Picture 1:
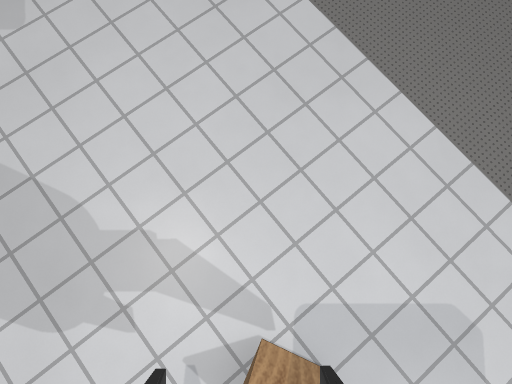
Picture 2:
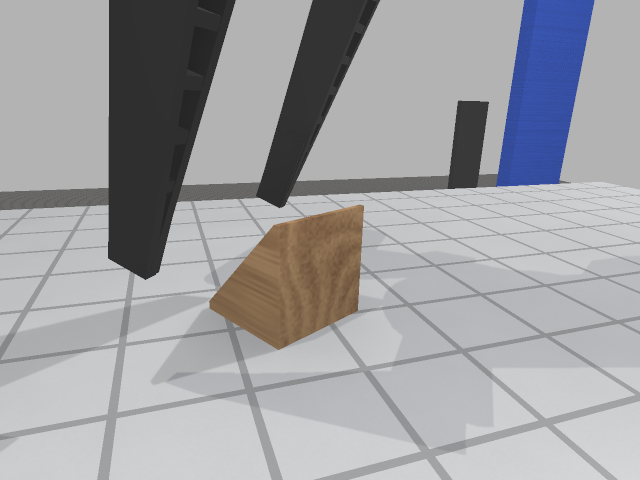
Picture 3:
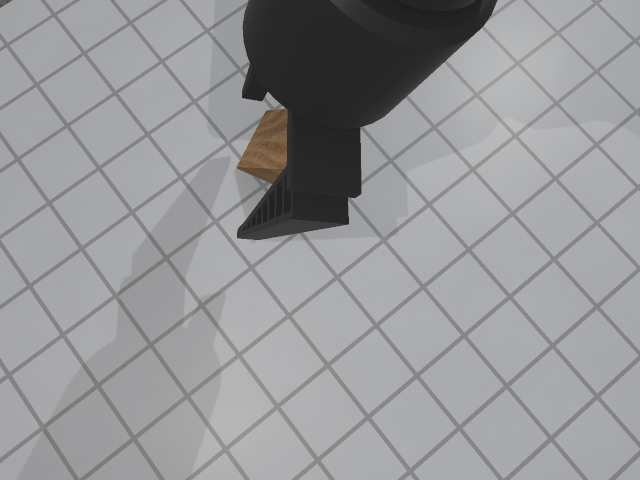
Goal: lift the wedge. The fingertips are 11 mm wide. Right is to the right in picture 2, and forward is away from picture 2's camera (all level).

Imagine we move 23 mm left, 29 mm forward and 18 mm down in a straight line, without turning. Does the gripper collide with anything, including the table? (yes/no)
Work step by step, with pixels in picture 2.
Path of the gripper's tip: (218, 225) to (178, 247)
Height above the table: 36 mm to 18 mm
Nothing is in the way.
Answer: no
